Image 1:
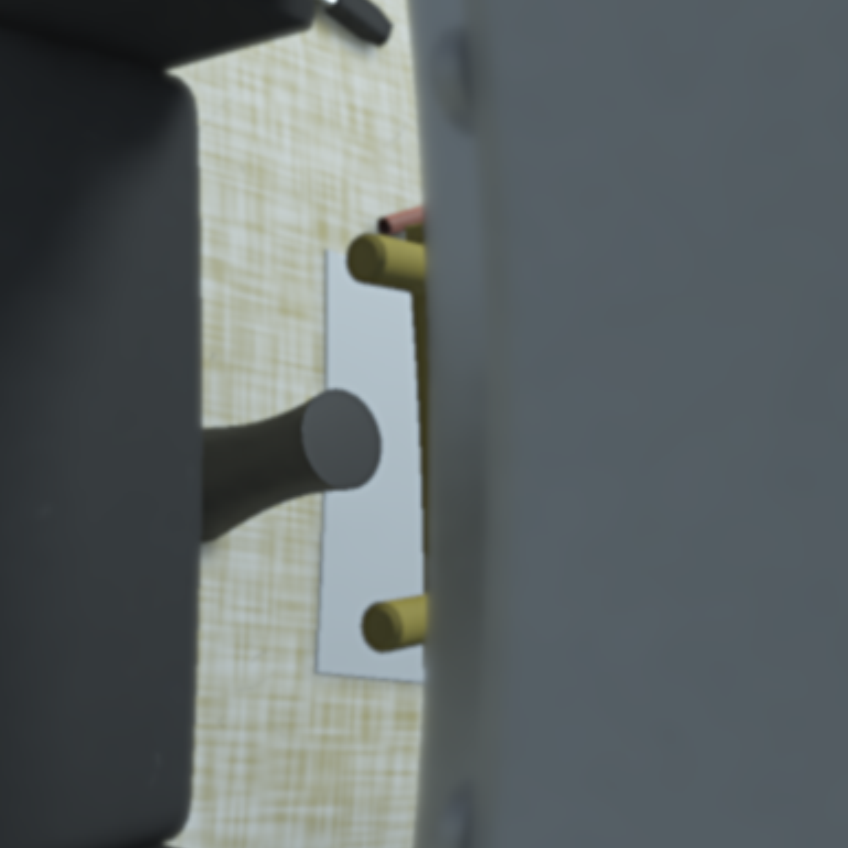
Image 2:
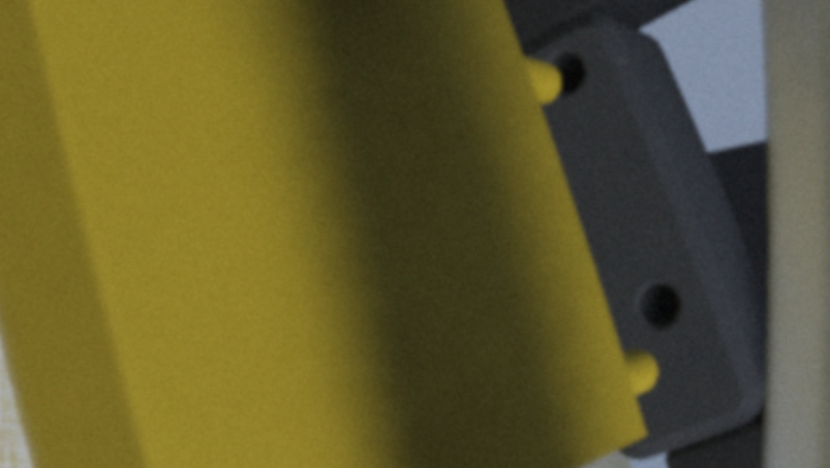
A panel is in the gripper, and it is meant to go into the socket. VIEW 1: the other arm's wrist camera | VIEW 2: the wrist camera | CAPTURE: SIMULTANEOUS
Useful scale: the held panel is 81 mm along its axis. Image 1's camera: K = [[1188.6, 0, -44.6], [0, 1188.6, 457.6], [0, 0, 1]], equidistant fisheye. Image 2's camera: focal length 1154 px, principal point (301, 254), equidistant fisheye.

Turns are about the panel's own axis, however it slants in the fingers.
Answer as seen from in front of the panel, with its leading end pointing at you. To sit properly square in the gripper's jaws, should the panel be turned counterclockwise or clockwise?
counterclockwise

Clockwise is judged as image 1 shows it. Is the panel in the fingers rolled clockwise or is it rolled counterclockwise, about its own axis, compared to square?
clockwise
